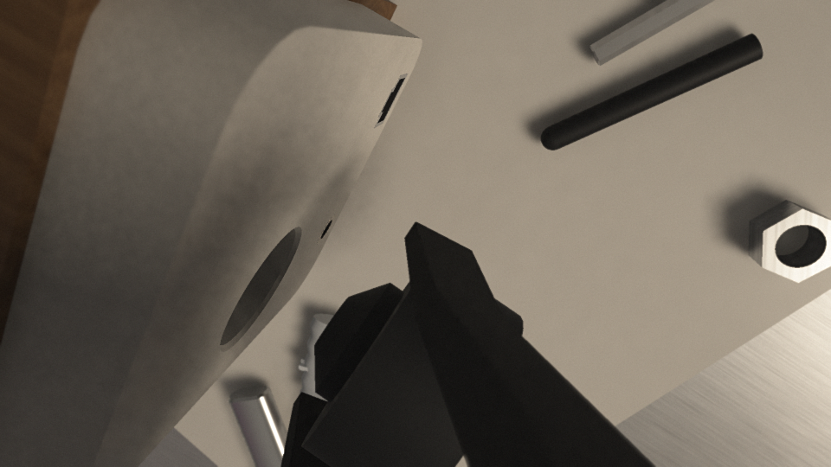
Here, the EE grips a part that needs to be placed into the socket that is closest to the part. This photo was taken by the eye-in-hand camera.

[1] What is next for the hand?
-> Tilt the part's back end 4.5° up in the image, pivoting on its leading end. Move the part 1.2 mm down in the image and 1.8 mm toward the camera. Then push it straight in.
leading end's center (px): (331, 320)
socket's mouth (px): (263, 288)
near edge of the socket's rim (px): (251, 281)
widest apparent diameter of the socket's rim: 137 px
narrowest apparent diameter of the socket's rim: 24 px
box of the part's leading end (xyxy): [314, 296, 348, 345]
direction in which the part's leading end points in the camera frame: [-0.83, -0.56, 0.01]
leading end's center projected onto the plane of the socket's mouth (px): (267, 284)
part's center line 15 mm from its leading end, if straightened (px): (392, 355)
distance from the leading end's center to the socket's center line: 2.2 mm
